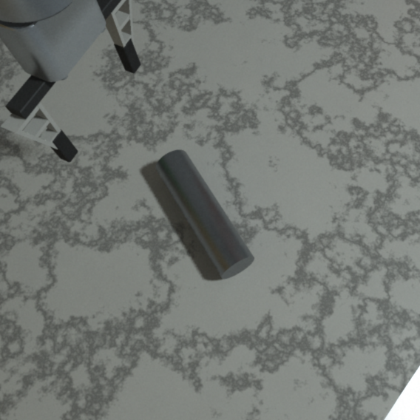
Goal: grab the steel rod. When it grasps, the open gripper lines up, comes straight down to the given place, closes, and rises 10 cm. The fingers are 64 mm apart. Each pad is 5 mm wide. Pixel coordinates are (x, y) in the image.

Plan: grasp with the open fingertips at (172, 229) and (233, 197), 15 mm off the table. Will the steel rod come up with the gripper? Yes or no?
Yes
